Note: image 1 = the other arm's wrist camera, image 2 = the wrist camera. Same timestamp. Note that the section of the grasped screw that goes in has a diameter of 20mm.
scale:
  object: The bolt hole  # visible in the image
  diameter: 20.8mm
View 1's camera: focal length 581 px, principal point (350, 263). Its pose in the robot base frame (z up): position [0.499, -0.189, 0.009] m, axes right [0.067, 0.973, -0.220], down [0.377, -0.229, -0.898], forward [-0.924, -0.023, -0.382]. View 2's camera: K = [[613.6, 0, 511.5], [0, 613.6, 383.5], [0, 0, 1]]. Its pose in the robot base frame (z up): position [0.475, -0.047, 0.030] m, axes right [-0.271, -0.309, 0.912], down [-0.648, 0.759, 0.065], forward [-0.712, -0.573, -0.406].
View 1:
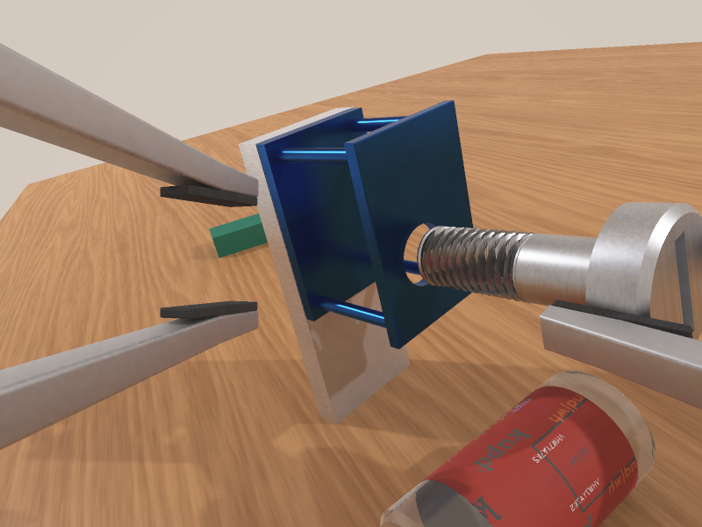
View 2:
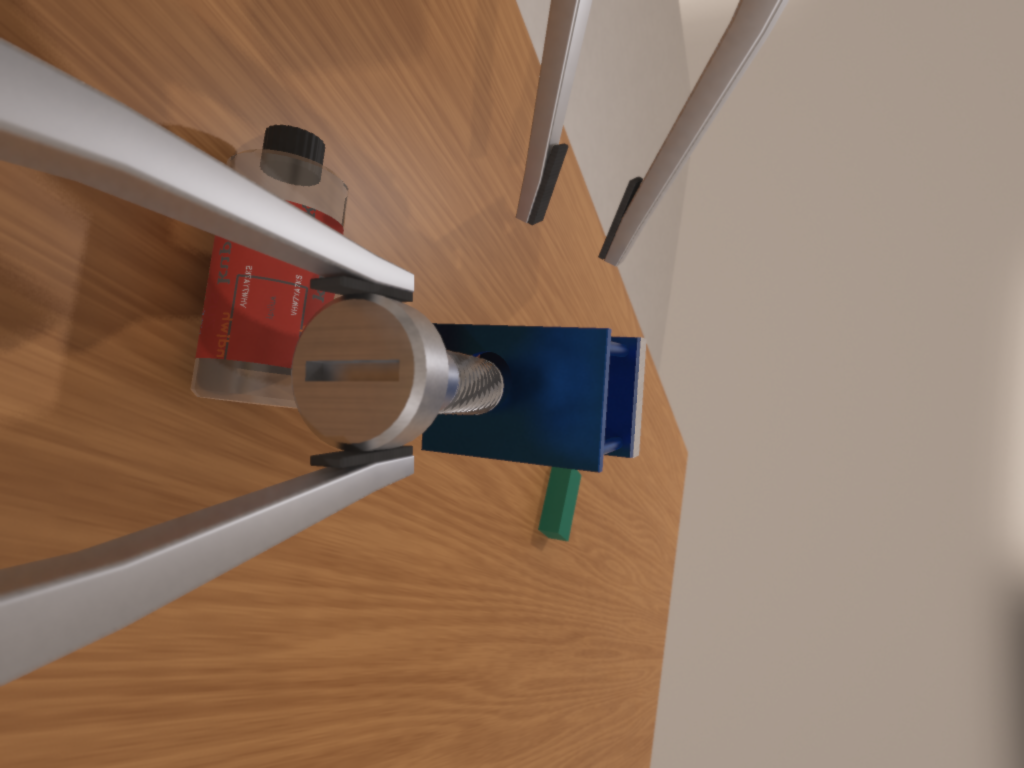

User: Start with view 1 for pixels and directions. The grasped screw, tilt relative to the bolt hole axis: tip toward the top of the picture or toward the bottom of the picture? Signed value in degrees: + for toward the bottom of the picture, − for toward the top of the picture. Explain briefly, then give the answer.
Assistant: Tip at (436, 255)
50 mm back along its center line: (579, 273)
If it were straight, that would be at (585, 279)
The difference has a component of 4.5 px toward the top of the picture
At about 3.82 px/mm, that's 4.5 / 3.82 = 1.2 mm
Its rear end leans asin(1.2 / 50) = 1° that way, so its tip points toward the bottom of the picture
Answer: 1
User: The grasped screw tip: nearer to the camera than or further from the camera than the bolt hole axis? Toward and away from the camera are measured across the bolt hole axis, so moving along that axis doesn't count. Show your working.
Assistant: View 1: tip at (436, 255), bolt hole at (424, 254)
View 2: tip at (478, 386), bolt hole at (485, 380)
Let g be the gap along the axis, d the offset away from view 1's camera, and s the offset downward in view 1
s ≈ -0.4 mm
In view 1 it looks 3.7 mm out along the axis: 0.78 g + 0.63 d = 3.7
In view 2 it looks 2.1 mm across the axis (down is positive): 0.84 d - 0.55 s = 2.1
Solving: g = 2.9 mm, d = 2.2 mm
Answer: Further
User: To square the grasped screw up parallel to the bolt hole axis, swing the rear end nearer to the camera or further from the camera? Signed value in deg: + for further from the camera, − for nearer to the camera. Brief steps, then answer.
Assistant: If it were straight, the grasped screw would be seen about 52° from end-on
It's seen about 48° from end-on
Its rear end leans 52 - 48 = 4° nearer to the camera, so its tip points further from the camera
Answer: 4
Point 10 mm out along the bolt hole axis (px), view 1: (449, 258)
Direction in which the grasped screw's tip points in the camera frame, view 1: [-0.63, -0.11, 0.77]
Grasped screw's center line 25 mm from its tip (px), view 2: (447, 382)
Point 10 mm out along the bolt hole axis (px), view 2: (471, 380)
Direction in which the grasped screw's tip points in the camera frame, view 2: [0.35, 0.05, 0.94]
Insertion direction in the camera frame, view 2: [0.41, 0.00, 0.91]
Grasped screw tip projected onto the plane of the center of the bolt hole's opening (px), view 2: (482, 386)
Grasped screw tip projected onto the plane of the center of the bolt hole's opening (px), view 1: (429, 254)
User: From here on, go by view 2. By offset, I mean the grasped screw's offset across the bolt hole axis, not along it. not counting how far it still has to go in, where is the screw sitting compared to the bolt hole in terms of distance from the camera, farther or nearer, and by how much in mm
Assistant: farther, 0.9 mm
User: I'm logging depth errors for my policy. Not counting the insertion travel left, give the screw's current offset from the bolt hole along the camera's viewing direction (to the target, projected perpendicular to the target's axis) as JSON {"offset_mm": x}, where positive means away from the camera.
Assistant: {"offset_mm": 0.9}
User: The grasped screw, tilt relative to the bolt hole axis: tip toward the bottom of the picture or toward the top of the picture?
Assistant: Down
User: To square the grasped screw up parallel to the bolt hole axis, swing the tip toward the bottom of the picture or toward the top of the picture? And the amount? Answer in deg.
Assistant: Up, 3°
